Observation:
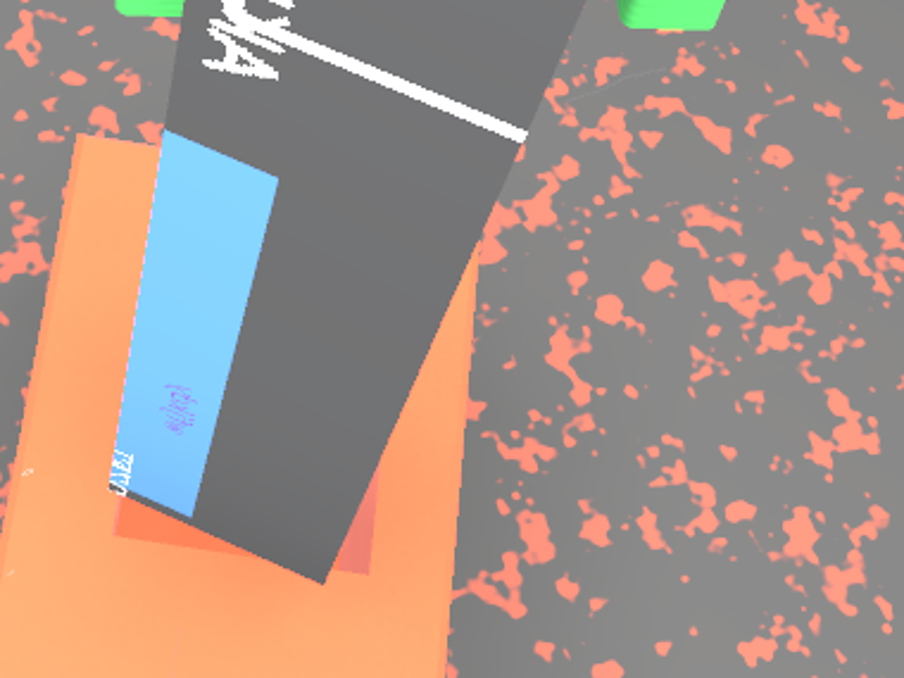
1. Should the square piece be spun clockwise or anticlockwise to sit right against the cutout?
anticlockwise
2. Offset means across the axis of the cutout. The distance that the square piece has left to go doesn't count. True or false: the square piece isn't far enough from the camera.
True
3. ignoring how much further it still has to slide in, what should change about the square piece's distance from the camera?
make it farther
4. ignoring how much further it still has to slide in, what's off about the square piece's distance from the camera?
it's too close
